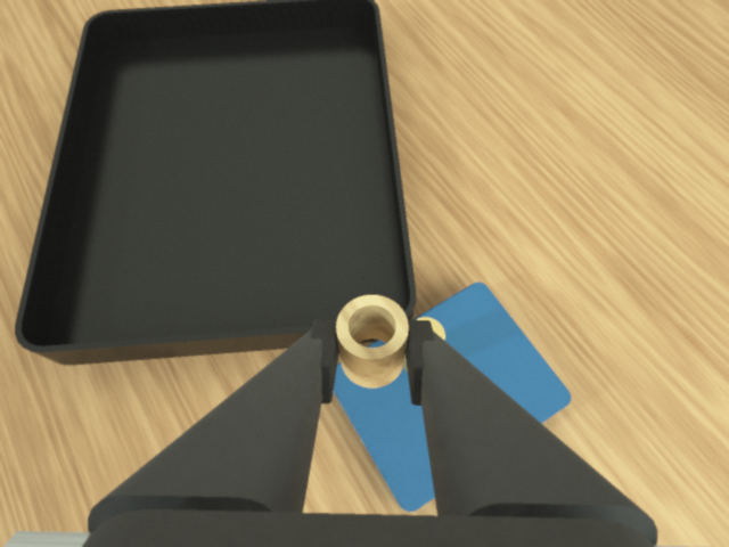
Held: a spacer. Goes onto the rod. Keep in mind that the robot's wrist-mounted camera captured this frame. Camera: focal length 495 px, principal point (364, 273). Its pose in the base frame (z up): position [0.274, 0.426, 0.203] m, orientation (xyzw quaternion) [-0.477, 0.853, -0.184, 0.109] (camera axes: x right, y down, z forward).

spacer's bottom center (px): (372, 357)
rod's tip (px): (426, 335)
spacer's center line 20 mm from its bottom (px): (372, 327)
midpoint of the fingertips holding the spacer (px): (372, 335)
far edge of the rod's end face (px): (429, 317)
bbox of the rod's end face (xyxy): [407, 317, 445, 353]
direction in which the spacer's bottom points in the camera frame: [0.02, 0.55, 0.84]
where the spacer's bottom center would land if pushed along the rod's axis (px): (372, 364)
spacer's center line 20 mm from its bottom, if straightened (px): (372, 338)
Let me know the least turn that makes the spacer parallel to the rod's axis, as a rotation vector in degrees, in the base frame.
[-4, -8, 0]
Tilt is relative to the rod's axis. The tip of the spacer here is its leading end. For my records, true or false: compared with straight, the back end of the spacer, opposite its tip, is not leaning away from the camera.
False
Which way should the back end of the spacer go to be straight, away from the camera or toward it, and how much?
Toward the camera, 8 degrees.
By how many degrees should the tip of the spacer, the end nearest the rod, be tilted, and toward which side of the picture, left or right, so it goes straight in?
2° to the left
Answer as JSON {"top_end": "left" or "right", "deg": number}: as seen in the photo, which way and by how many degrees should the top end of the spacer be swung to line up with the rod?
{"top_end": "right", "deg": 2}
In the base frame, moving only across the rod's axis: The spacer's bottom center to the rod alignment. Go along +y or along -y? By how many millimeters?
-y, 20.2 mm
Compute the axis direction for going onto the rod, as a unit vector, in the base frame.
[0.00, 0.00, -1.00]
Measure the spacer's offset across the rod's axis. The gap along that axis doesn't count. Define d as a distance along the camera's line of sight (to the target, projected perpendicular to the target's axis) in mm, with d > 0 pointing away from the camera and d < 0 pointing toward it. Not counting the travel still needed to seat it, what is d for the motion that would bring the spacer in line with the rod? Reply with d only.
13.2
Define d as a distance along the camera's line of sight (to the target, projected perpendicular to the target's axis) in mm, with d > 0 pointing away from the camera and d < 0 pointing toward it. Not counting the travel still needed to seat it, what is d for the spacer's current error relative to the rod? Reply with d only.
-13.2
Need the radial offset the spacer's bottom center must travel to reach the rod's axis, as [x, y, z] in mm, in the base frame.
[-1.1, -20.2, 0.0]
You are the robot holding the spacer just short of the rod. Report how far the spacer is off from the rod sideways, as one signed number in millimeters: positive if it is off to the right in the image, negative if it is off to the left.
-15.3 mm
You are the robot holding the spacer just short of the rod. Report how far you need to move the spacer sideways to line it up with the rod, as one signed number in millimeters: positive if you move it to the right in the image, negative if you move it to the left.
+15.3 mm
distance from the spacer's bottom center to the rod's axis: 20.2 mm
